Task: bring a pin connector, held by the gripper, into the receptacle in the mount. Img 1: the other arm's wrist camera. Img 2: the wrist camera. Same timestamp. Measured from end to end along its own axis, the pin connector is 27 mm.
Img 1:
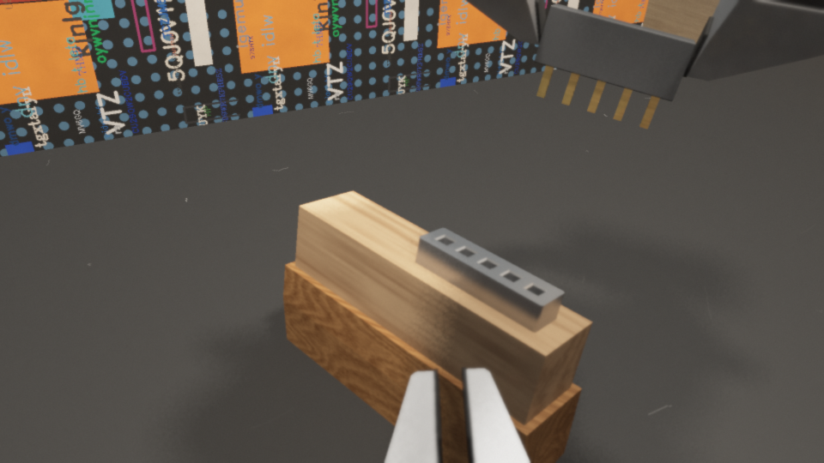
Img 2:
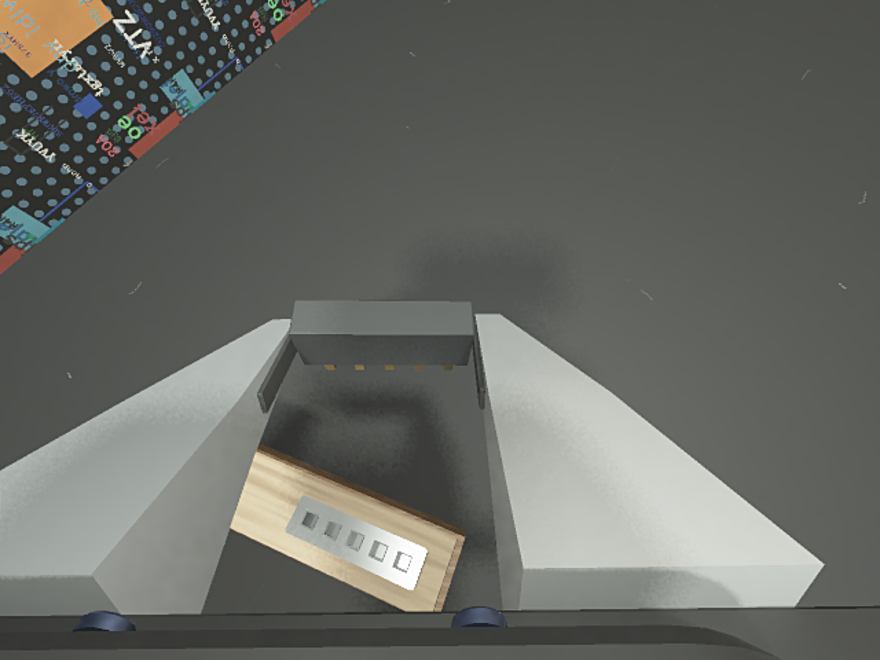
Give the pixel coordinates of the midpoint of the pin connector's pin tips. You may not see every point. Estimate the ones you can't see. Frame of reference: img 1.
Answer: (591,111)
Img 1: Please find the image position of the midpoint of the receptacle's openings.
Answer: (488,263)
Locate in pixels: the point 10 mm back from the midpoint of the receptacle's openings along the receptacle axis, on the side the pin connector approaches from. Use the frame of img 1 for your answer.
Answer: (495,232)
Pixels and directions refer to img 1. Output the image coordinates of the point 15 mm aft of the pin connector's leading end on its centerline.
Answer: (608,62)
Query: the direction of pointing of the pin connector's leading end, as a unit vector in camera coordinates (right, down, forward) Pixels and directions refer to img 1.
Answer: [-0.21, 0.87, 0.45]
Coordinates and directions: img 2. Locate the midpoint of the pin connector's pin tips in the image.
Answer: (389,366)
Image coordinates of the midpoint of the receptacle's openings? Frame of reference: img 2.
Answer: (354,540)
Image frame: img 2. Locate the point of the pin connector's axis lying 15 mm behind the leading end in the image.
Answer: (386,340)
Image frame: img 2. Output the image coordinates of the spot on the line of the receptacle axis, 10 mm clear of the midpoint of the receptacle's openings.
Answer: (348,538)
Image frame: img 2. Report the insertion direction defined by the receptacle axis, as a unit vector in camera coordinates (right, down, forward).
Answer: [0.03, 0.48, 0.88]
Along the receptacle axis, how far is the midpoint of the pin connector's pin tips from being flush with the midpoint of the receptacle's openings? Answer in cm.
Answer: 3.83 cm
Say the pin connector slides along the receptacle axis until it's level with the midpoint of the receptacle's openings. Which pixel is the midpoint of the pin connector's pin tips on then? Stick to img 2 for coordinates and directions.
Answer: (403,409)
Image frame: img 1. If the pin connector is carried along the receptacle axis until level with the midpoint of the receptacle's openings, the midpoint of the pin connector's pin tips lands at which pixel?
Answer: (559,222)
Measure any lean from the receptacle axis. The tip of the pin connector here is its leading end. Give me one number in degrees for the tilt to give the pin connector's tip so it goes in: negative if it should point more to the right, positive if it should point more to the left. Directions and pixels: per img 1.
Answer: -3.7°
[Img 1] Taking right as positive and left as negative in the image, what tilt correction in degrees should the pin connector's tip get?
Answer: 3.7°
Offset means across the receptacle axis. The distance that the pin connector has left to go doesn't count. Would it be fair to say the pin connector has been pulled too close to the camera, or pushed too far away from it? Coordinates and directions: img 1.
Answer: pushed
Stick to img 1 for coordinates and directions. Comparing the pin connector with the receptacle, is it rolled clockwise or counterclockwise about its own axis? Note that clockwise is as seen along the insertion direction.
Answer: Counterclockwise
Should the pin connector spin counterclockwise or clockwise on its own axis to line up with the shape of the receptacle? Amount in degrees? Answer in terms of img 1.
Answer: 22.0° clockwise
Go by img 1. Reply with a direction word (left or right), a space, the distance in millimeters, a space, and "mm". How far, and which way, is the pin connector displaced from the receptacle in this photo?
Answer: right 17.6 mm
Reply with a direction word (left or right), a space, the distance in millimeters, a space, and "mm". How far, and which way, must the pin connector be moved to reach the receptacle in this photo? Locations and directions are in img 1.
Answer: left 17.6 mm
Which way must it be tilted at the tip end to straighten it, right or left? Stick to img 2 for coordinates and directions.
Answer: right
